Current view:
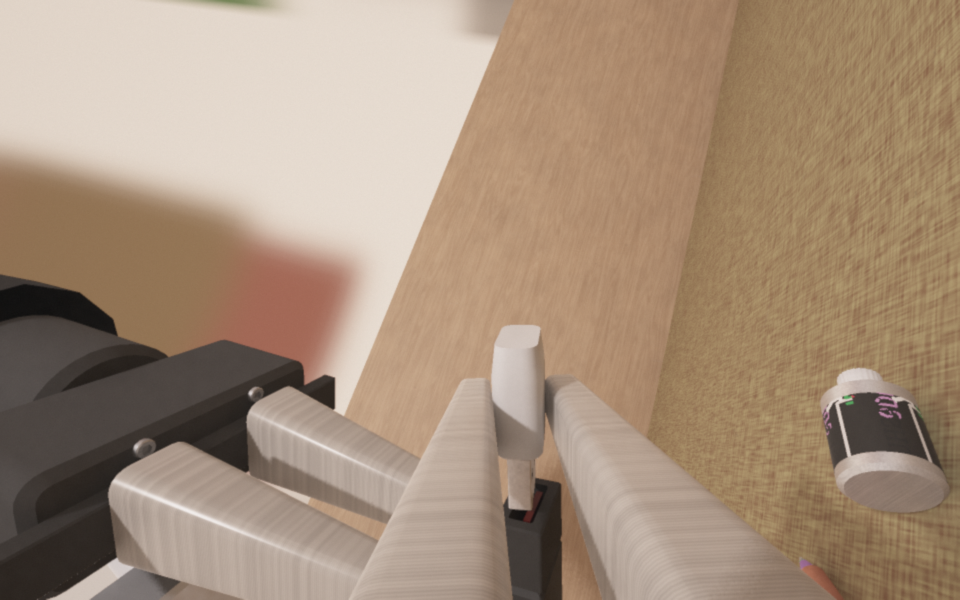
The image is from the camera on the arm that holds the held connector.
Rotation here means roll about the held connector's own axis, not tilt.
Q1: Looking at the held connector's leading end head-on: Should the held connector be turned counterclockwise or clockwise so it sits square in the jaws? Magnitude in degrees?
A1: Clockwise, 11.0°
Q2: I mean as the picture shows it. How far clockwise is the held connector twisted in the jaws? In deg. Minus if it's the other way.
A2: 11.0
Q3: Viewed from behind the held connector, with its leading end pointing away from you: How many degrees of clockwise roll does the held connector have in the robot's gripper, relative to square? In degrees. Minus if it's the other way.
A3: 11.0
